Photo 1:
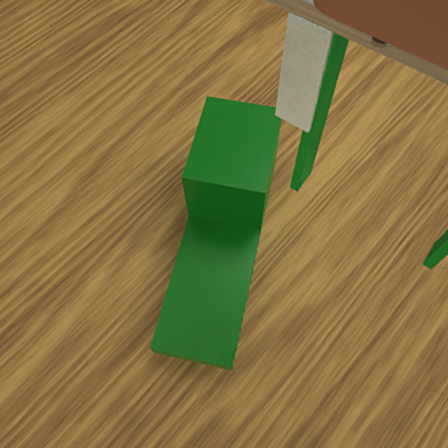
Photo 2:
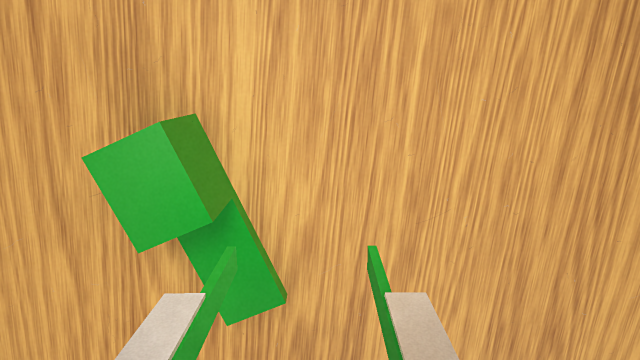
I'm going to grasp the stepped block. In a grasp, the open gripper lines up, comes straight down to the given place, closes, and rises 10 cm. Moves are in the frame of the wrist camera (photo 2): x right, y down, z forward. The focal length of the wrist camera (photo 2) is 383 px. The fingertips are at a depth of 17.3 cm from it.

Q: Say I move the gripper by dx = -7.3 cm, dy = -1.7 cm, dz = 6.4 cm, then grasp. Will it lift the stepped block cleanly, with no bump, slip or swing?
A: Yes.
